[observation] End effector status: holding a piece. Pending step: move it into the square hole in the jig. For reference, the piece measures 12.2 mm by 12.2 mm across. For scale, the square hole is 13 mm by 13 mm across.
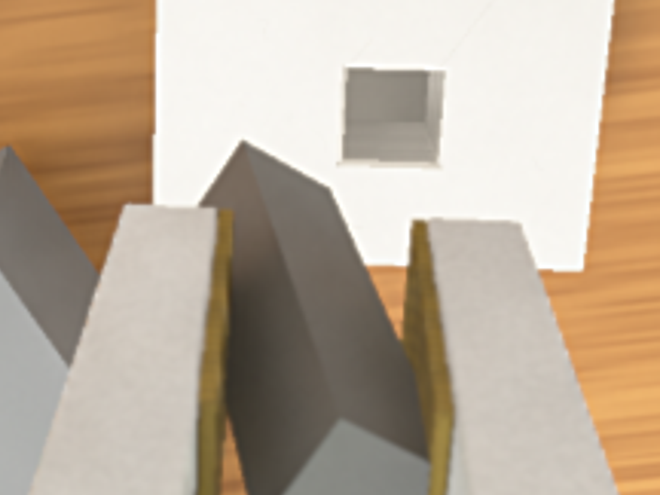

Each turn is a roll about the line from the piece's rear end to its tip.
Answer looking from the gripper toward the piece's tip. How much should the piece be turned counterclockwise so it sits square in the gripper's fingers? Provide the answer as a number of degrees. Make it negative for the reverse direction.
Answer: 31

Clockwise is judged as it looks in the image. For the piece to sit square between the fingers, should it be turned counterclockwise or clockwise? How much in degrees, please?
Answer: 31 degrees counterclockwise
